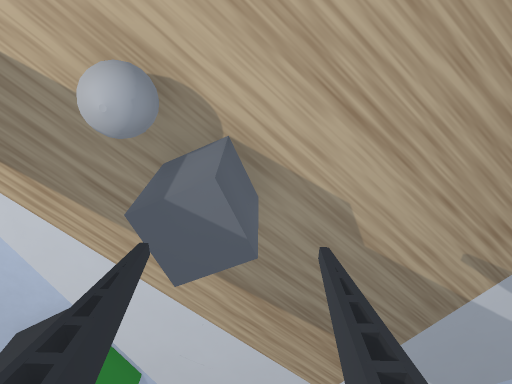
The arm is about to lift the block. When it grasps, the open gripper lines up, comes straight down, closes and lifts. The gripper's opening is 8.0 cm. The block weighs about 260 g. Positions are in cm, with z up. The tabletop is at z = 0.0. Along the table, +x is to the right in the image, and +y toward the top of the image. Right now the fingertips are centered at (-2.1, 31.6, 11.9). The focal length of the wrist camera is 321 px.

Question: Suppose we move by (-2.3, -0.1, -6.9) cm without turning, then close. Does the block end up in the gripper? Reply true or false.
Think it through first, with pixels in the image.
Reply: Open fingertips: (147, 187) and (267, 190)
Their height above the table: 5.0 cm
Way in: a finger hits the block at (124, 214).
Answer: false
